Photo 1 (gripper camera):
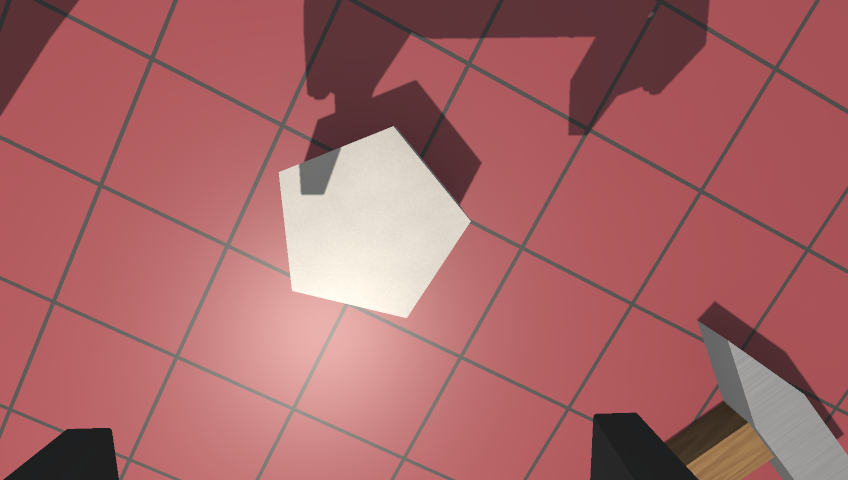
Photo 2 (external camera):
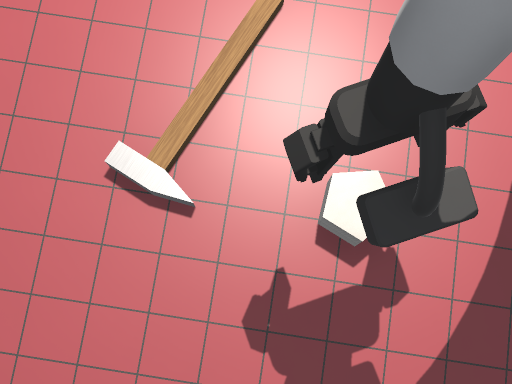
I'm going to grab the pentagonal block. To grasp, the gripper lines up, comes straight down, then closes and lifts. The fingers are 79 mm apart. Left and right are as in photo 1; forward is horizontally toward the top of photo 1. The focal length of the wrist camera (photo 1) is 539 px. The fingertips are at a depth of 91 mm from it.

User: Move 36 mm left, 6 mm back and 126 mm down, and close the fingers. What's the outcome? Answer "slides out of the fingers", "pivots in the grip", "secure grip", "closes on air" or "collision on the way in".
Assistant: collision on the way in

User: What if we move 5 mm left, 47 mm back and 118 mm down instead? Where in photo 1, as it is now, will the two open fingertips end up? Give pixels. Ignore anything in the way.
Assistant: (275, 398) and (473, 392)

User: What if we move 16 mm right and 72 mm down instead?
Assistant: (300, 327) and (563, 321)

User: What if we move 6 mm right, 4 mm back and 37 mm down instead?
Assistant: (232, 396) and (565, 387)

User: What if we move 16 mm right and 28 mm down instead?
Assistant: (262, 399) and (621, 389)

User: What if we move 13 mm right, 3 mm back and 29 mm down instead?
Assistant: (251, 410) and (605, 400)
